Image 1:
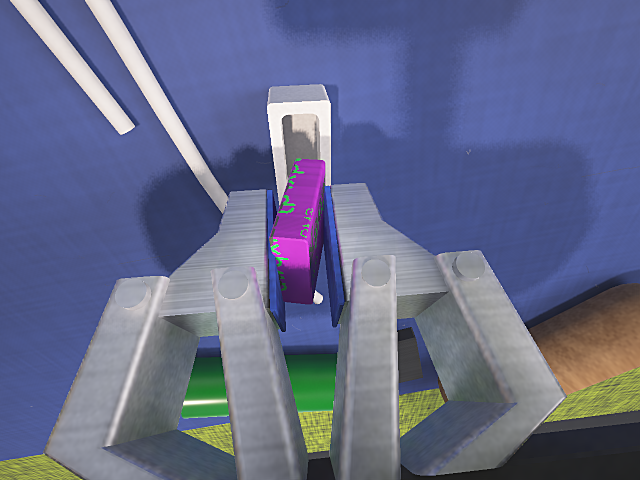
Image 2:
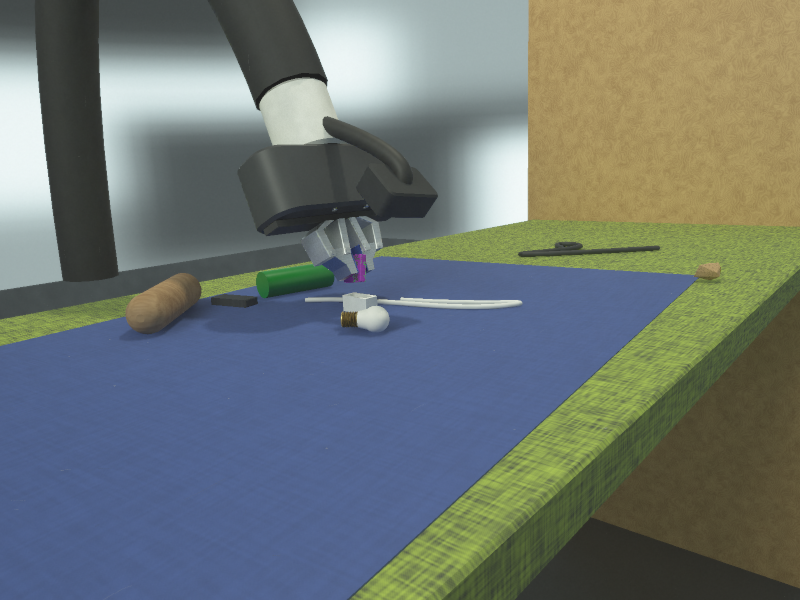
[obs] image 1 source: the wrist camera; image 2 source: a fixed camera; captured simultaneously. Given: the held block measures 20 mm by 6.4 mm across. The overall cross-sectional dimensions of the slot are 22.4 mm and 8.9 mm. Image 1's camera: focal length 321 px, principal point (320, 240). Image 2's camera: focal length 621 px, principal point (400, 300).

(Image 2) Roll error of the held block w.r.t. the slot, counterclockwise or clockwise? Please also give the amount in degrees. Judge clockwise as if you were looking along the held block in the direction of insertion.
0 degrees
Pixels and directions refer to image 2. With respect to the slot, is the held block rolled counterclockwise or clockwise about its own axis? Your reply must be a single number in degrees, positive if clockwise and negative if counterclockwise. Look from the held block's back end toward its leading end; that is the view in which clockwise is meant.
0
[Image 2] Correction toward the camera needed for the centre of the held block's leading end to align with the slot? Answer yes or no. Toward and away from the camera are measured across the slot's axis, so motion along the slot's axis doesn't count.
yes
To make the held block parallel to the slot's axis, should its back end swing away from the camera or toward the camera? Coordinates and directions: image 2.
toward
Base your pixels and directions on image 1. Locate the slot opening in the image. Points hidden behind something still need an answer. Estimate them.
(302, 160)
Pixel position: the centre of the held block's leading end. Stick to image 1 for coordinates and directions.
(312, 196)
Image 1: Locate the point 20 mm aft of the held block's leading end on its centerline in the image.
(295, 266)
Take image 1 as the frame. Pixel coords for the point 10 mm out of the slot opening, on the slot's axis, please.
(304, 180)
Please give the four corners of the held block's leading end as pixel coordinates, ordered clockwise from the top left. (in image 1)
(294, 157), (325, 159), (326, 227), (301, 225)
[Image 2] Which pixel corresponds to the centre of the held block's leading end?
(354, 282)
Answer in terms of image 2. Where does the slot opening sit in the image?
(359, 295)
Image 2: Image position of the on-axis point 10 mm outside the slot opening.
(359, 283)
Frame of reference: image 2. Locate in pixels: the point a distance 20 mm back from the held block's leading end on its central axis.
(355, 257)
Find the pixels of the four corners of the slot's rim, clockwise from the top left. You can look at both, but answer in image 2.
(346, 295), (354, 293), (373, 296), (365, 298)
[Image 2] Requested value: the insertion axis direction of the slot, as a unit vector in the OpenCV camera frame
[0.04, 0.98, 0.21]
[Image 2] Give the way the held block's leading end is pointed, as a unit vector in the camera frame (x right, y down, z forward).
[-0.01, 1.00, -0.06]
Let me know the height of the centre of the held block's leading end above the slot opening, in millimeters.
11.1 mm
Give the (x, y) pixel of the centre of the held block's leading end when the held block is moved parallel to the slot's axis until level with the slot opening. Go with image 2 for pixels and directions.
(355, 295)
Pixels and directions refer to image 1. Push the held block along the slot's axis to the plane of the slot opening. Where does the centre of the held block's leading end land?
(308, 172)
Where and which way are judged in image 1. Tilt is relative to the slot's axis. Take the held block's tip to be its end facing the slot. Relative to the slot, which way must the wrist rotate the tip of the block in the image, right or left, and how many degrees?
Left, 14 degrees
